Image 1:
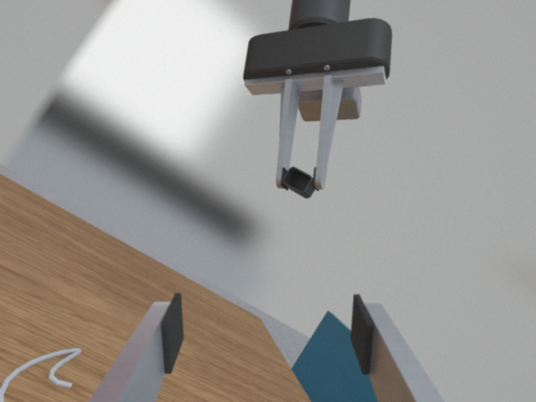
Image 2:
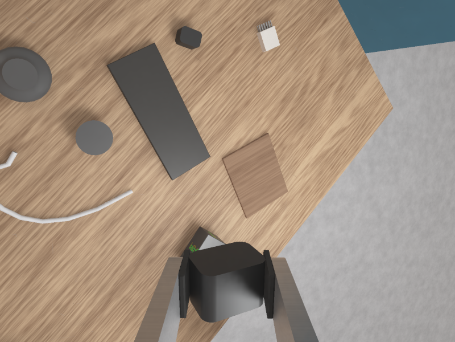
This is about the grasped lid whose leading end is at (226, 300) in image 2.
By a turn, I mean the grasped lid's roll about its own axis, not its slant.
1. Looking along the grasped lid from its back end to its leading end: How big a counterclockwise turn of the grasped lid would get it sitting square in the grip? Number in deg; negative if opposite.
-27

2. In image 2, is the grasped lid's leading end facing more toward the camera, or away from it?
away

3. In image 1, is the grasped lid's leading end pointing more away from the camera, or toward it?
toward
